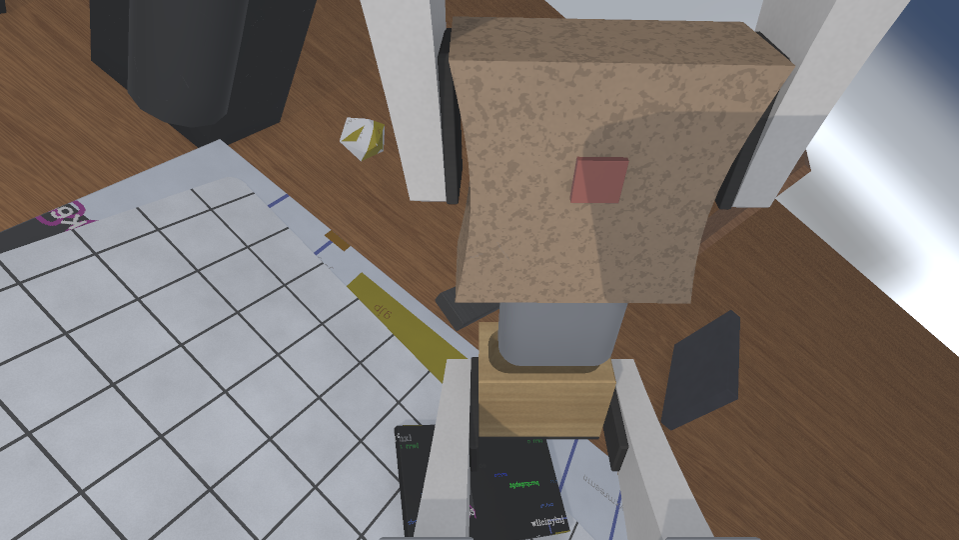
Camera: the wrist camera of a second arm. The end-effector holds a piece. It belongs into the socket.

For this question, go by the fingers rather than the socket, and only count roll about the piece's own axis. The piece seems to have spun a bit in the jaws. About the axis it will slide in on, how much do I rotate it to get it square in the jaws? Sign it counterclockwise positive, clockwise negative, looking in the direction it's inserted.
-3°
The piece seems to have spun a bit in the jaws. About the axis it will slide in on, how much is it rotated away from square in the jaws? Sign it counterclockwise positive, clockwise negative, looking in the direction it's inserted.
3°
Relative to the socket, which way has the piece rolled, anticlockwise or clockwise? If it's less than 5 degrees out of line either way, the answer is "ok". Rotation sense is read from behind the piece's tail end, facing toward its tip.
ok
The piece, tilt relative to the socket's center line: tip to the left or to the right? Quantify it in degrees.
1 degree left
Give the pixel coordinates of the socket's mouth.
x=544, y=349
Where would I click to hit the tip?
x=553, y=344
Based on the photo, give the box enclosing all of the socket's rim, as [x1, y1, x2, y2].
[488, 327, 601, 373]
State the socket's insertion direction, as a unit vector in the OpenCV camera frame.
[0.00, 0.73, 0.68]
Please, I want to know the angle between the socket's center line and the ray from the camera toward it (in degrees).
38
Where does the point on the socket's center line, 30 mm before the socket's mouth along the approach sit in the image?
x=555, y=263
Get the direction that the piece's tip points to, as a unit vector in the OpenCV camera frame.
[-0.02, 0.73, 0.69]
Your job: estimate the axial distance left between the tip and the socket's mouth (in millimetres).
2.9
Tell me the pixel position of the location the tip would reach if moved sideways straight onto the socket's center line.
x=545, y=342
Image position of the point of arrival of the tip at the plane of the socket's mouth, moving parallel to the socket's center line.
x=552, y=351
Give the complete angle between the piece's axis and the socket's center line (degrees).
1
